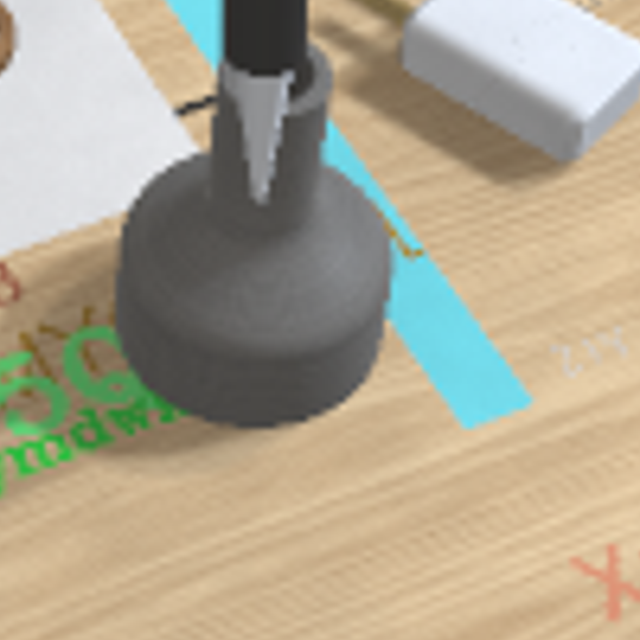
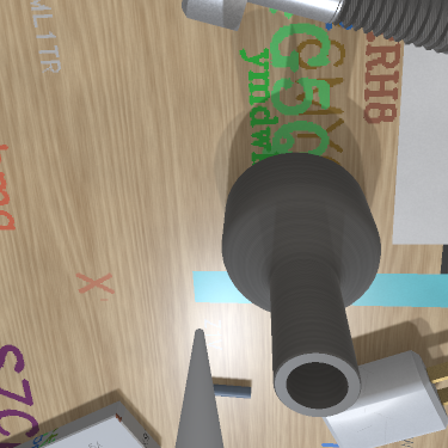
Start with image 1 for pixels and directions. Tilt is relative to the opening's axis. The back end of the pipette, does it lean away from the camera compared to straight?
Yes
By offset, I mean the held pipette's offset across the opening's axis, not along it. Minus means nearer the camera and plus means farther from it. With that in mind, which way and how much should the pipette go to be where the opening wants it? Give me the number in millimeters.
+33.8 mm
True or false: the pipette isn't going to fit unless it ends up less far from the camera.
False
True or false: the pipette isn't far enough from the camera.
True
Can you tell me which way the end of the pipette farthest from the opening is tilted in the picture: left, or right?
Left
